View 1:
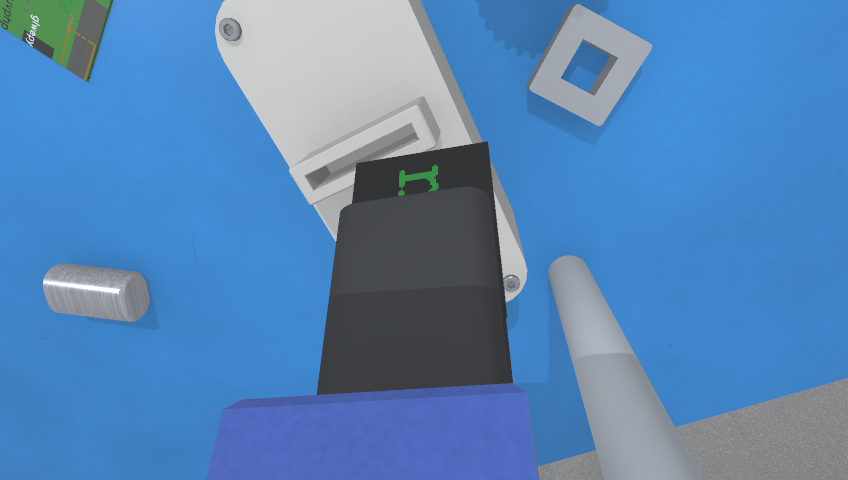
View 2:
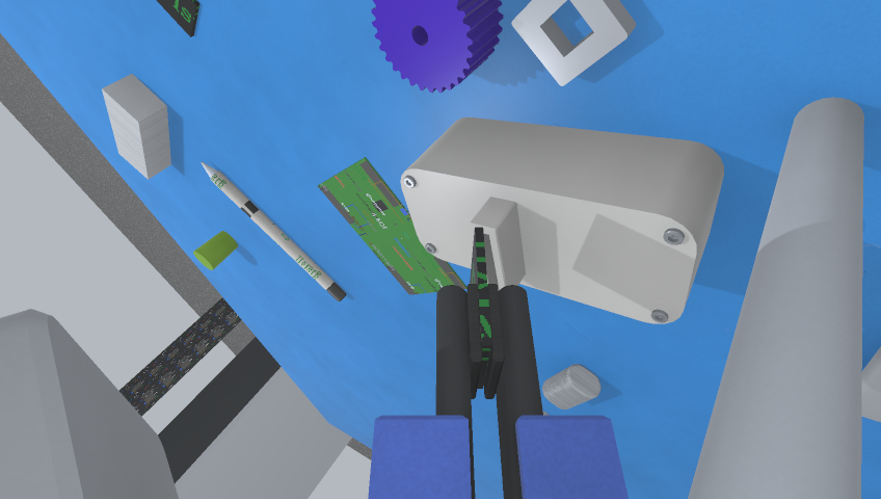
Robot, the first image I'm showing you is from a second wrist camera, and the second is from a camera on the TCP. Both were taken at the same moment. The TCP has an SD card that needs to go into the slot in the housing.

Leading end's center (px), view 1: (421, 155)
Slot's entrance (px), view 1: (360, 158)
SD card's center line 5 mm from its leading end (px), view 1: (421, 176)
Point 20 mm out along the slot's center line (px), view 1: (332, 190)
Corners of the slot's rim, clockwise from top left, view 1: (304, 176), (411, 123), (419, 140), (313, 190)
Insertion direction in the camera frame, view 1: [0.10, -0.43, 0.90]
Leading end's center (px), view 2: (475, 255)
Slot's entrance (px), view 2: (489, 264)
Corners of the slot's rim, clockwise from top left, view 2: (477, 232), (488, 235), (499, 294), (490, 291)
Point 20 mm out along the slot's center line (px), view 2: (455, 313)
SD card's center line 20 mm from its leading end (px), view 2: (479, 322)
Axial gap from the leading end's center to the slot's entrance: 9 mm
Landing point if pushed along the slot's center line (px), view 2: (492, 233)
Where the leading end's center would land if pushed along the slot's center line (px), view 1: (426, 143)
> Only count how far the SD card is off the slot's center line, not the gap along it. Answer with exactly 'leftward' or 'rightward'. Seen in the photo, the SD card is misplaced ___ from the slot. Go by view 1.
rightward
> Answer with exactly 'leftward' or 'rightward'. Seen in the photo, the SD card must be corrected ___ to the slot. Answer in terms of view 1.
leftward
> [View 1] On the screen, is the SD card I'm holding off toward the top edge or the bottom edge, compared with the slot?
top
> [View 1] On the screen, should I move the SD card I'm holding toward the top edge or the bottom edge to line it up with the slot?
bottom
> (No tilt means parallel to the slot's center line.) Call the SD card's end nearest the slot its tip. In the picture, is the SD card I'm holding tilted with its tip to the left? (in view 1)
Yes
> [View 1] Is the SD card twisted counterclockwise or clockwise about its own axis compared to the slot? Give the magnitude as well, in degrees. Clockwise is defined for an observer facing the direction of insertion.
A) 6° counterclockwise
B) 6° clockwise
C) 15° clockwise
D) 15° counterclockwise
C
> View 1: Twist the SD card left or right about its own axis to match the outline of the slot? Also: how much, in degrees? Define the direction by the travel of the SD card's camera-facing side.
15° left
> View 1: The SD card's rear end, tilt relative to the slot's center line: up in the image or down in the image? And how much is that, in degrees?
32° down
